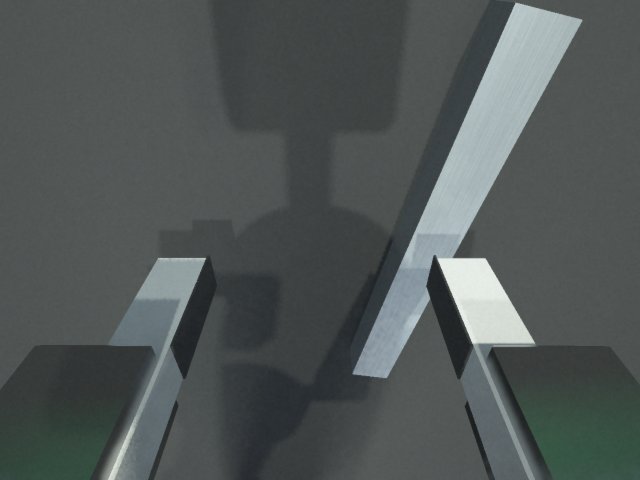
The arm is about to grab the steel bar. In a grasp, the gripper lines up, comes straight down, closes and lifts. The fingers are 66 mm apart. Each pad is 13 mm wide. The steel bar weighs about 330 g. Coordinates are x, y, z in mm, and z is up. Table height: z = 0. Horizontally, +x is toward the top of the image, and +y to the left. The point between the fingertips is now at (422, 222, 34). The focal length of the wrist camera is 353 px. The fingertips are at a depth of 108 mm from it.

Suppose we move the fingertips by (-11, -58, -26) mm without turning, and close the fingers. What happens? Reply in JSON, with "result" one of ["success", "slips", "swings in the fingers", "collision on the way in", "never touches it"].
{"result": "success"}
